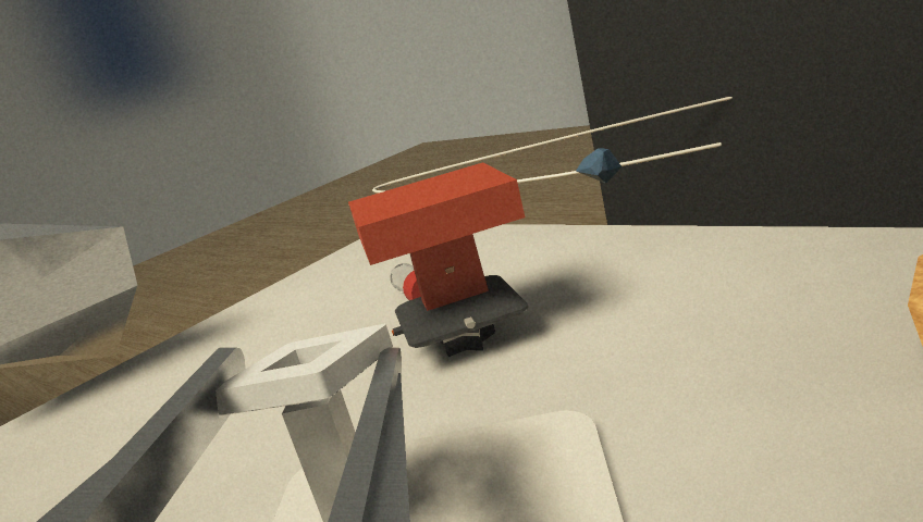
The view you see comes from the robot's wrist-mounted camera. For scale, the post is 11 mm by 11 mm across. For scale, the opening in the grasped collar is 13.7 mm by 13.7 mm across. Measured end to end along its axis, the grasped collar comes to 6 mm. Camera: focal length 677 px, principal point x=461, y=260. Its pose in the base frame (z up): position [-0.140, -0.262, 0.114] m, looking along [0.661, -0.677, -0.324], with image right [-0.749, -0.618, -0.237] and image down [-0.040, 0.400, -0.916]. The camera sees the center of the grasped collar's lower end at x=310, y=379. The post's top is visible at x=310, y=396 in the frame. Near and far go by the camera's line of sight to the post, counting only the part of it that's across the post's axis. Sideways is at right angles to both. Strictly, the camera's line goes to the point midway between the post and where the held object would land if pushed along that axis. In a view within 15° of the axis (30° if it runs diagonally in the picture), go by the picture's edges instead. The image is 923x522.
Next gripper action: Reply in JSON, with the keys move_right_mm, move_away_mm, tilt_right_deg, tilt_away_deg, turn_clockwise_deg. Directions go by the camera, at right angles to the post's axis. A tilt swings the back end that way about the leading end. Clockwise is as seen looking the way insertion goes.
{"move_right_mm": -1.3, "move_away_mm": 2.4, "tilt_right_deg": -1, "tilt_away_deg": -11, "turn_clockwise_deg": -17}
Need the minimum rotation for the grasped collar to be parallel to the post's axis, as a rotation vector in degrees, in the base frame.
[-6, -9, 0]
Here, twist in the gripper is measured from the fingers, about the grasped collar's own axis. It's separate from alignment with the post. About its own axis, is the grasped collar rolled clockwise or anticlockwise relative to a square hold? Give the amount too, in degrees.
21.5° clockwise
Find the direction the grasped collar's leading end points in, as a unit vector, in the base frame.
[-0.16, 0.11, -0.98]
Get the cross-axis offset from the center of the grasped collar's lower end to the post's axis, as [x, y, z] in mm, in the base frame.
[2.8, -0.1, 0.0]
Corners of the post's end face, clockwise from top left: x=293, y=388, x=337, y=379, x=327, y=404, x=281, y=413
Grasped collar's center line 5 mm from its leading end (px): x=303, y=359
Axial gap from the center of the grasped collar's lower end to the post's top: 5.0 mm
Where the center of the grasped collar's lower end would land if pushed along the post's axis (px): x=317, y=398
